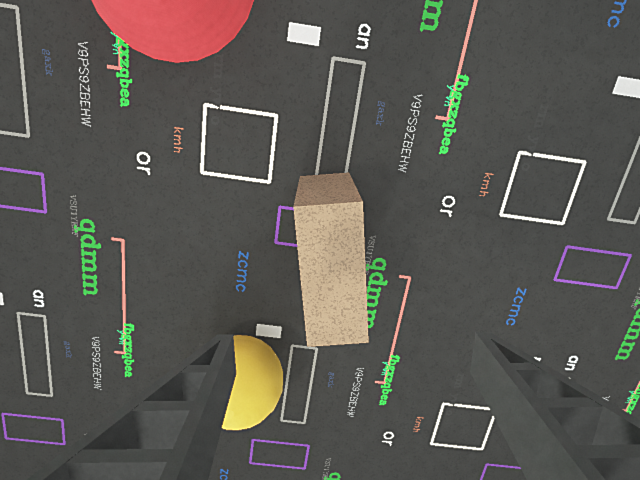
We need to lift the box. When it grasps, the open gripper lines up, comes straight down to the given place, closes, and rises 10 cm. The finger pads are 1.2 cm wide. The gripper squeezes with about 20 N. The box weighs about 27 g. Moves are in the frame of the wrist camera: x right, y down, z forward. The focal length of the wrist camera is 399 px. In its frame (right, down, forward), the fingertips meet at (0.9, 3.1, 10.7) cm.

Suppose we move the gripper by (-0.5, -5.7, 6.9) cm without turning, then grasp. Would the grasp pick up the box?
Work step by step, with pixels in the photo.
Open fingertips: (257, 181) and (402, 180)
Their height above the table: 3.7 cm
Way in: clear.
The fingers overlap it by 2.9 cm from their tips.
Width at the pads: 2.5 cm
Once gripped, the pads press on it head-on.
Weight: about 27 g
Center of mass: (330, 250), 3.1 cm horizontally from the middle of where it's gripped
The pads can hold that.
Answer: Yes

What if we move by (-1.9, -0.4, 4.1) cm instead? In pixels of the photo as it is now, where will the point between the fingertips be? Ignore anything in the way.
(292, 312)

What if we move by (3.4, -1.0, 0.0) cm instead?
(481, 315)

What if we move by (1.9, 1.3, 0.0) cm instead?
(424, 402)

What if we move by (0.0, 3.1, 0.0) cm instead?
(354, 469)
